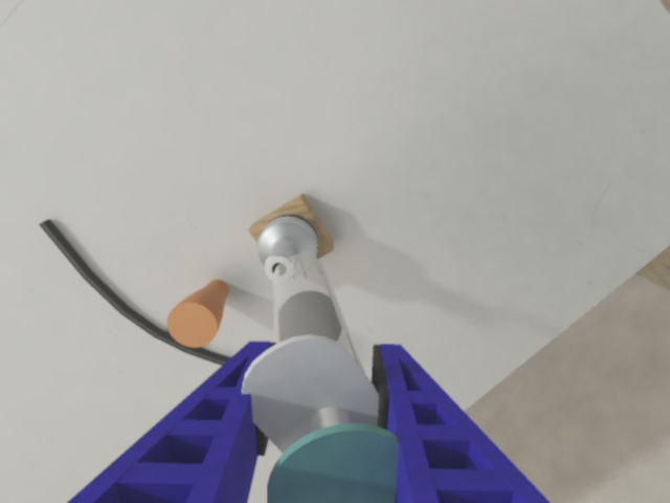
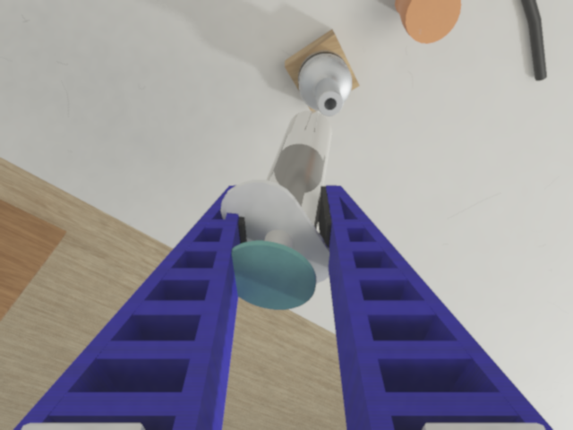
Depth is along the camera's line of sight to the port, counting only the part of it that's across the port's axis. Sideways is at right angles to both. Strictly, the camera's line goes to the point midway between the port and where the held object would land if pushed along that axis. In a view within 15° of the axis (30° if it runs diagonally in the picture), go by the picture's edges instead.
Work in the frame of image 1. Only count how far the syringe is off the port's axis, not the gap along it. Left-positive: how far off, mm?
-5.6 mm
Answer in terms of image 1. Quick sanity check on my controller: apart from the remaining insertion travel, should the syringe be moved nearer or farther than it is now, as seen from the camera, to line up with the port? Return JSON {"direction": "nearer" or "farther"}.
{"direction": "farther"}
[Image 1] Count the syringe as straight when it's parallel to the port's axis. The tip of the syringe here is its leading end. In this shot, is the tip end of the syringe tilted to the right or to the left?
It's tilted to the left.
